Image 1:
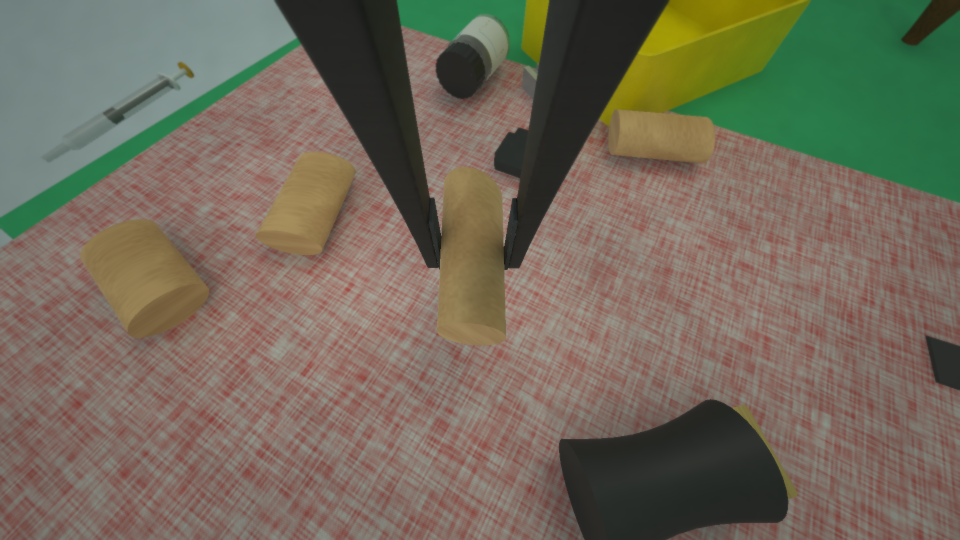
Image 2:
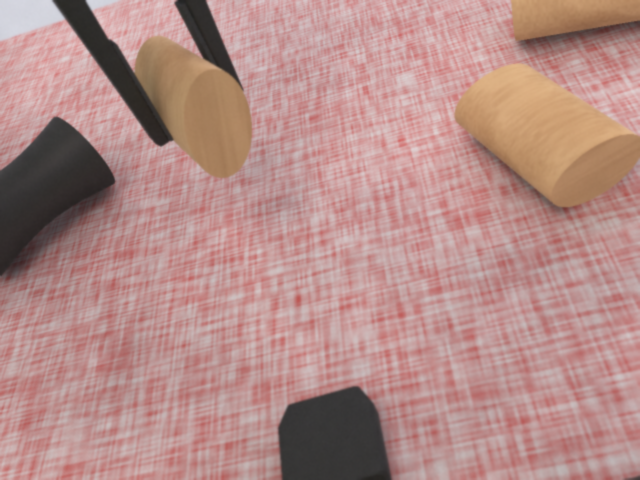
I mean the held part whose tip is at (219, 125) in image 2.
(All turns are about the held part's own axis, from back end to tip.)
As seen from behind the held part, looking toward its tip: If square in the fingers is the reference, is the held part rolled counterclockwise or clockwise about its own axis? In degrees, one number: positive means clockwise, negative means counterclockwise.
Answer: -18
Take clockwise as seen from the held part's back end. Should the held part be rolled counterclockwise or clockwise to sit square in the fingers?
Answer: clockwise
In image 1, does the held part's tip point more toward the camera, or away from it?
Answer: away
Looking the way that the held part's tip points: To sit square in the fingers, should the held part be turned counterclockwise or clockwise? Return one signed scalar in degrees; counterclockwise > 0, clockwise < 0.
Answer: -18
